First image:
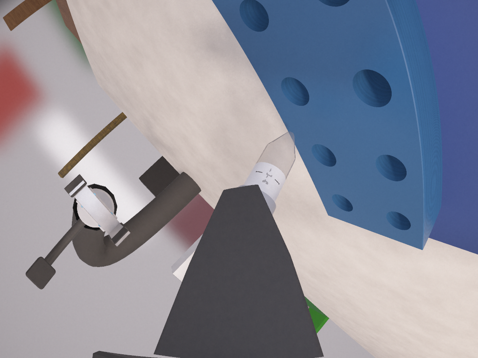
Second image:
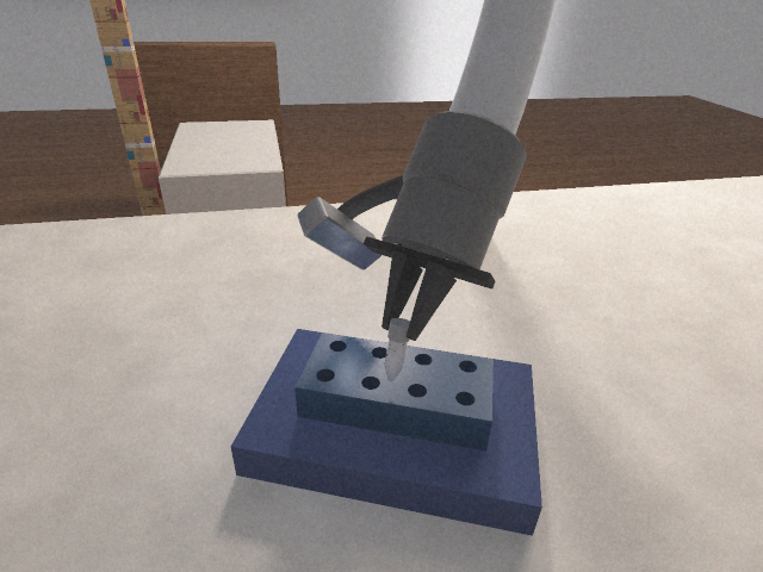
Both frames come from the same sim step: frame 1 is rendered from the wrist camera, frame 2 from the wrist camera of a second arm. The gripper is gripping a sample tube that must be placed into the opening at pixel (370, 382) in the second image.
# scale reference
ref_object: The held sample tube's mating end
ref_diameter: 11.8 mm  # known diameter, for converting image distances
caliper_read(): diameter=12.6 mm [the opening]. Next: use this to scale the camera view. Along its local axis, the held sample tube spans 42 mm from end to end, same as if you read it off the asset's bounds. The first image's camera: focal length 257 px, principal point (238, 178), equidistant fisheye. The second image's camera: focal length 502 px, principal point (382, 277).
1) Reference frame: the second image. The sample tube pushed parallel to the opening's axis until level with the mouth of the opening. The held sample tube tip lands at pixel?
(390, 389)
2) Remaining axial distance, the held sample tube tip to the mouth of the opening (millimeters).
8.3 mm
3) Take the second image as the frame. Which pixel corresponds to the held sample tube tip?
(390, 380)
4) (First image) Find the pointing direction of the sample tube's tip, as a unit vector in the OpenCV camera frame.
[0.46, -0.76, 0.45]
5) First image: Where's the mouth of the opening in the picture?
(294, 91)
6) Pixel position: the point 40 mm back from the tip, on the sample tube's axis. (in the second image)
(401, 324)
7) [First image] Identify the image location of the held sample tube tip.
(290, 134)
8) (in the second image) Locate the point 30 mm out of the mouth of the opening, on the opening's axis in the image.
(371, 348)
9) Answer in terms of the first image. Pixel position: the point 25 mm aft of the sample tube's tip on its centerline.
(263, 184)
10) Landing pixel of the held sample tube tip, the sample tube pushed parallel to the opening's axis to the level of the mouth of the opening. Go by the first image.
(302, 121)
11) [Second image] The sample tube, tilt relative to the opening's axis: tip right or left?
left
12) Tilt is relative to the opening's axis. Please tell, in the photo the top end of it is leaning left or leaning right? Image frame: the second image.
right
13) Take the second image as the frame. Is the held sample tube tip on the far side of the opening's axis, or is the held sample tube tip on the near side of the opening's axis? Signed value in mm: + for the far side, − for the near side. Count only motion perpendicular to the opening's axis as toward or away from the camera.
-5.9
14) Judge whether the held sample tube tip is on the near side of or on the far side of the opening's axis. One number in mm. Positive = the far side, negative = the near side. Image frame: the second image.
-5.9
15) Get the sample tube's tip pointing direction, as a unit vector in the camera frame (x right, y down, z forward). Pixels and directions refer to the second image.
[-0.16, 0.94, 0.31]
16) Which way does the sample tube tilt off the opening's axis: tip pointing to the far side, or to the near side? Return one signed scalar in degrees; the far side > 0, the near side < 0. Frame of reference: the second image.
-13.9
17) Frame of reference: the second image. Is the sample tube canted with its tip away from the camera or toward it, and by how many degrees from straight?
Tip toward the camera, 13.9°
